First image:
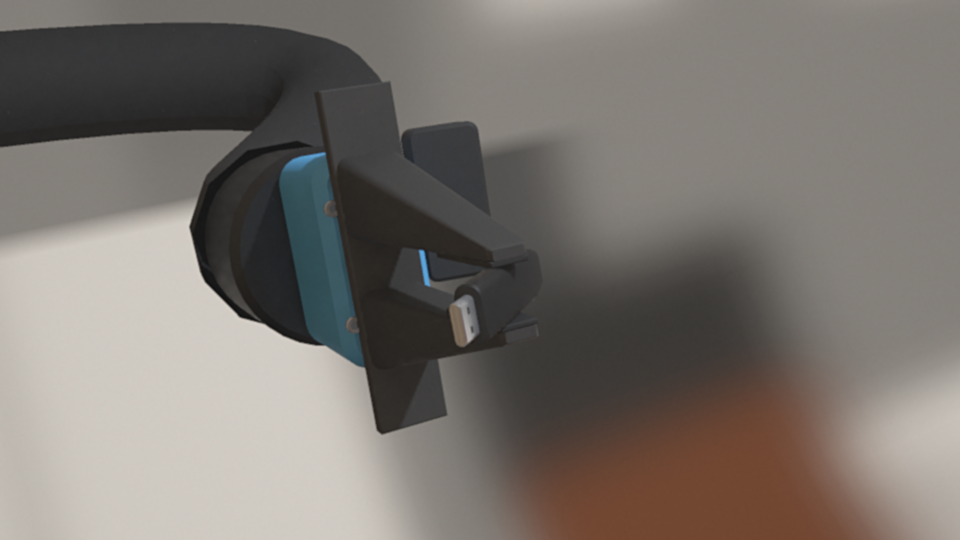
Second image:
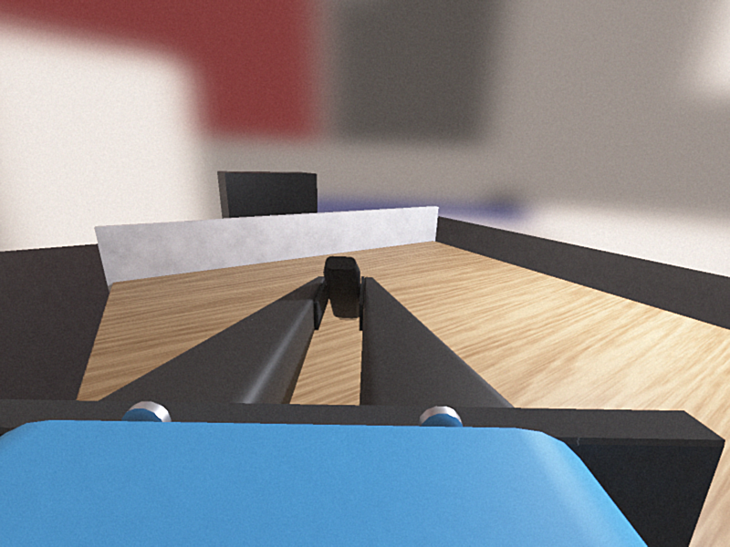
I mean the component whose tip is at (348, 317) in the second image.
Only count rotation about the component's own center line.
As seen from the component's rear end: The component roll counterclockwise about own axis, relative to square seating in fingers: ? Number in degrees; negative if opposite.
-1.7

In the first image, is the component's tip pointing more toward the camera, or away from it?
Toward

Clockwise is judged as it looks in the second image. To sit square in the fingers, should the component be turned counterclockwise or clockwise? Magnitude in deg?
Counterclockwise, 1.7°
